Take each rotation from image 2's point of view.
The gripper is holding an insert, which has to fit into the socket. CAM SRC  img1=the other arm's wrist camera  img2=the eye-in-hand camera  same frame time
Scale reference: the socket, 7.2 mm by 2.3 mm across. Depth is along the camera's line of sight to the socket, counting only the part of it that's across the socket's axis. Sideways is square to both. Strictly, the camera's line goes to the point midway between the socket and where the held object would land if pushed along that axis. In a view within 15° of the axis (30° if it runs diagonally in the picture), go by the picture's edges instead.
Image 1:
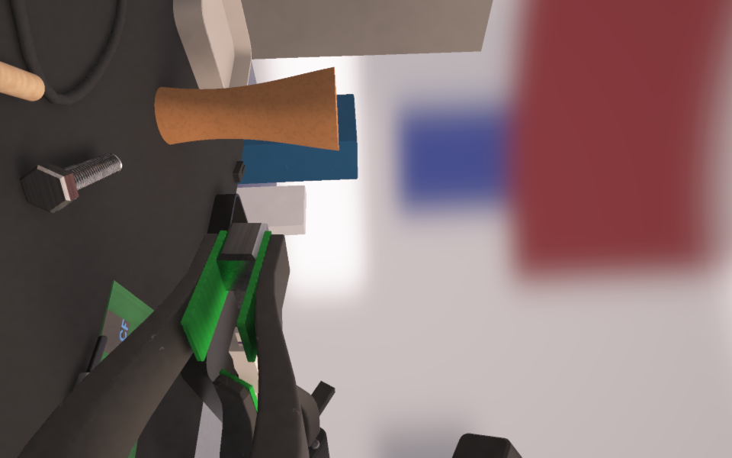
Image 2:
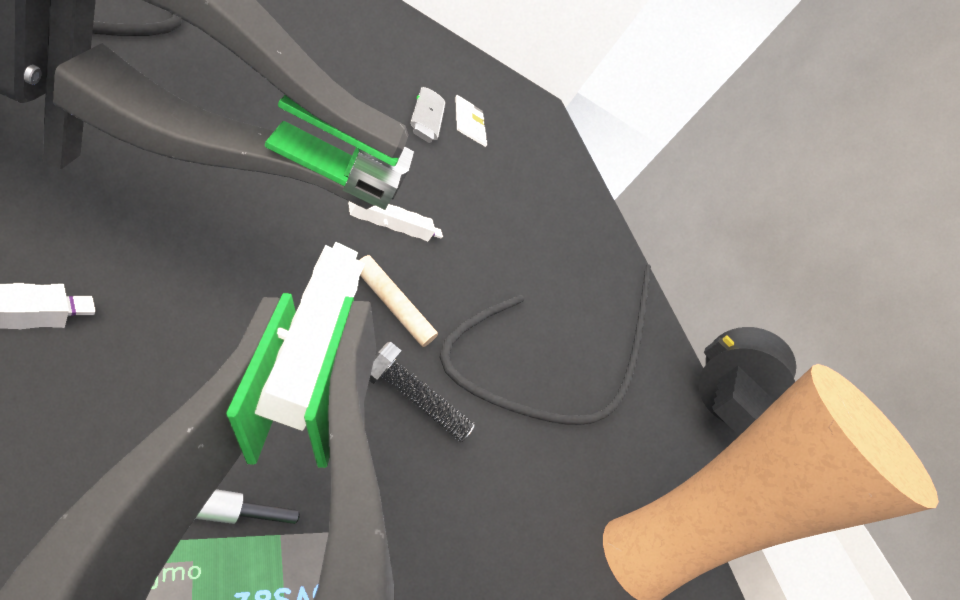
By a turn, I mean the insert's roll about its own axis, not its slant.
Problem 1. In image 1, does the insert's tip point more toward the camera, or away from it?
Toward
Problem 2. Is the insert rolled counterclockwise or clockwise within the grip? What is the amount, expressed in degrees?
Clockwise, 29°
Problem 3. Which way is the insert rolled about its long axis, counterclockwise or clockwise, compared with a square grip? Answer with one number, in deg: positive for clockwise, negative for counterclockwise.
29
